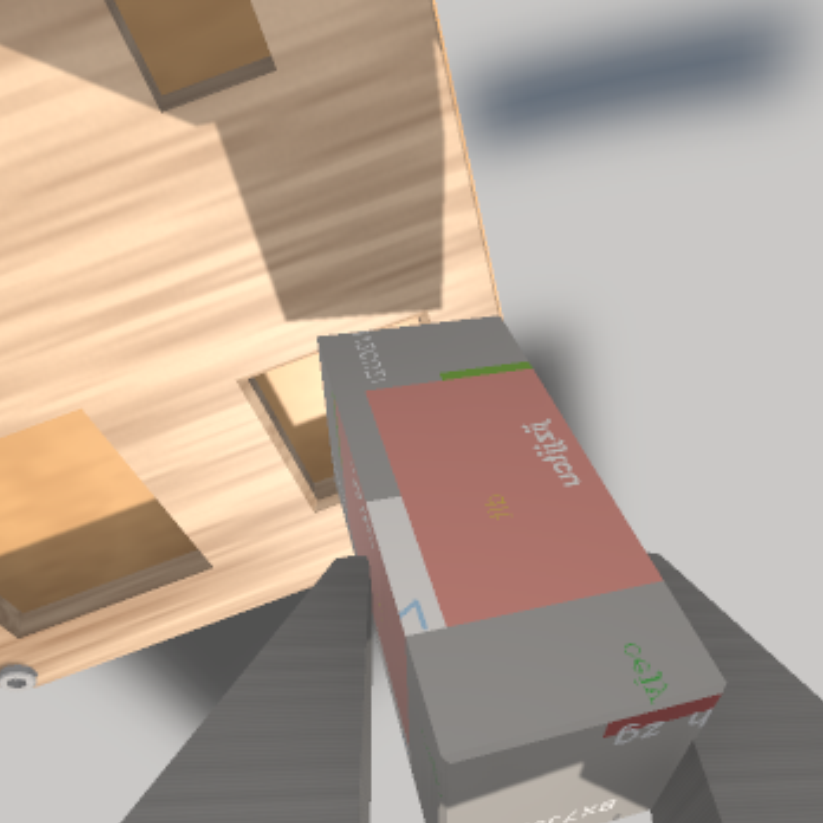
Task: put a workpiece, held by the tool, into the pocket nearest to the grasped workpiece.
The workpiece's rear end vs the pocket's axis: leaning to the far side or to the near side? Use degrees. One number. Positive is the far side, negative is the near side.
1
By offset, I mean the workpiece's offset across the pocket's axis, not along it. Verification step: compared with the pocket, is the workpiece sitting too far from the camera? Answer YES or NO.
NO
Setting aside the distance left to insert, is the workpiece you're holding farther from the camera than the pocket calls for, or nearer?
Nearer
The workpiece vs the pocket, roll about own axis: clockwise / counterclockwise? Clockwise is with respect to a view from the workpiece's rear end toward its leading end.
Clockwise
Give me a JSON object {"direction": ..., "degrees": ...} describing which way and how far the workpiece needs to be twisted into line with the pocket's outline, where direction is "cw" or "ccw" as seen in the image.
{"direction": "ccw", "degrees": 16}
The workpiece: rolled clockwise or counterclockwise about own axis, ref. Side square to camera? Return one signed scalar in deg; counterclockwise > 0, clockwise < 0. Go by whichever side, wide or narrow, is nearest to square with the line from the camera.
-17
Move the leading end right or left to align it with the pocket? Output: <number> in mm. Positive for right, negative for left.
-7.2
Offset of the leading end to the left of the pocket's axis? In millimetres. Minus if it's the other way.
-7.2
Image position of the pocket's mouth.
[365, 421]
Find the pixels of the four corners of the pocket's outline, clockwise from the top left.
[248, 384], [421, 320], [462, 453], [318, 505]
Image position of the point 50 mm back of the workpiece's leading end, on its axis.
[548, 737]
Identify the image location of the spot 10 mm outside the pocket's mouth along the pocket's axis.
[376, 460]
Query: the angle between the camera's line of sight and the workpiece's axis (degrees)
38°
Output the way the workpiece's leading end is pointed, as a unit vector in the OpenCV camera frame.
[-0.29, -0.73, 0.62]
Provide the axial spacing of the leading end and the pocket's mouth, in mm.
18.5 mm
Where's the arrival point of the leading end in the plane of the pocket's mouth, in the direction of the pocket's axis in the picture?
[384, 328]
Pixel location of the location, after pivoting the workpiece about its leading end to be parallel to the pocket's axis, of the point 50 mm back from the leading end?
[534, 738]
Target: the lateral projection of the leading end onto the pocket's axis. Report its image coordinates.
[386, 497]
